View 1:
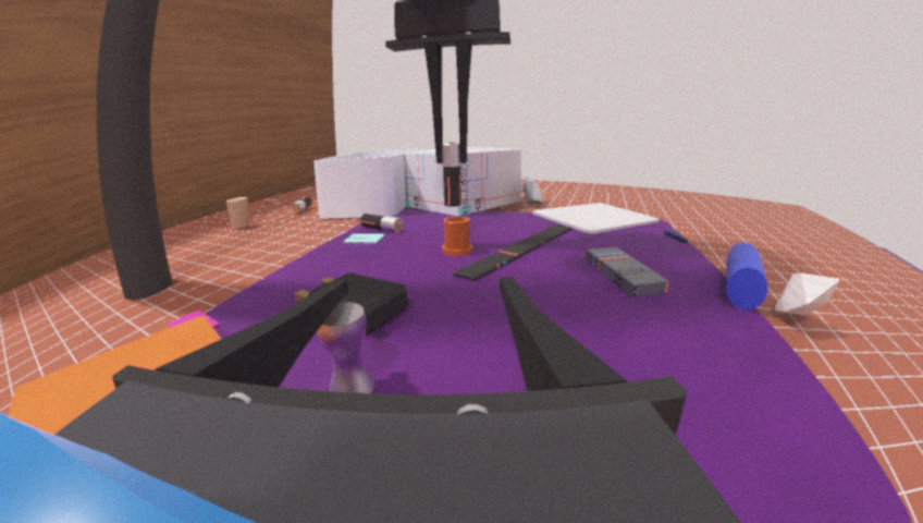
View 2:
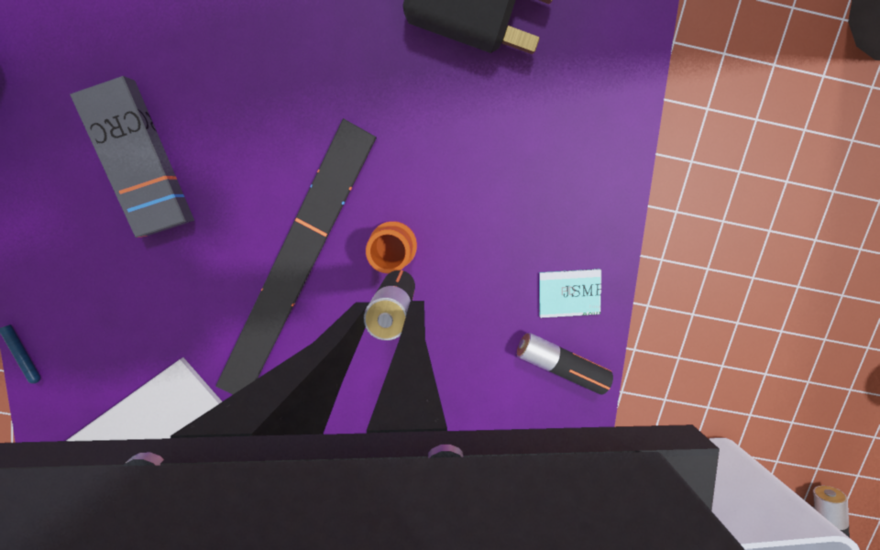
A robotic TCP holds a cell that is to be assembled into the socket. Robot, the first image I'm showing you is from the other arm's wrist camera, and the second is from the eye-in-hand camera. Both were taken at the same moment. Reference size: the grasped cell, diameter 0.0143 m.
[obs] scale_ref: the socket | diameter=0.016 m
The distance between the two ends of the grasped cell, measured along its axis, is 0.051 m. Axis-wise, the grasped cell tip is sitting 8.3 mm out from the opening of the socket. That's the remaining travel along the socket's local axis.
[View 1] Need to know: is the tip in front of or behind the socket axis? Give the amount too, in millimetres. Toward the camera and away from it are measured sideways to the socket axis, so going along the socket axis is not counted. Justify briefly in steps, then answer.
Tip at (452, 205), socket at (456, 219)
Gap along the axis ≈ 8.3 mm
Pushed straight in, it lands at (453, 215)
Its miss has a component of 4.1 px away from the viewer
Scale that way ≈ 0.28 px/mm
Offset = 4.1 / 0.28 = 14.6 mm
=> behind, 14.6 mm

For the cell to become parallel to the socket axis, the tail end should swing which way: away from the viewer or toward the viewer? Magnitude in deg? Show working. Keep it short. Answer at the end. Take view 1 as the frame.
If it were straight, the cell would be seen about 79° from end-on
It's seen about 79° from end-on
Its tail end leans 79 - 79 = 0°
=> 0 deg
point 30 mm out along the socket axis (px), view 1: (455, 181)
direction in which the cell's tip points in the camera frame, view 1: [0.02, 0.95, 0.32]
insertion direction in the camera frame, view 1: [0.02, 0.95, 0.32]
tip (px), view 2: (399, 285)
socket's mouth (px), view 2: (387, 251)
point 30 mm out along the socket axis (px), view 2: (379, 262)
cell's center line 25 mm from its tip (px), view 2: (393, 300)
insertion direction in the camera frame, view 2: [-0.01, -0.19, 0.98]
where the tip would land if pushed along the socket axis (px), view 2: (400, 281)

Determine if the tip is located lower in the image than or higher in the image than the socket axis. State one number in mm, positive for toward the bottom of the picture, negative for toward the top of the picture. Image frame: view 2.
13.8
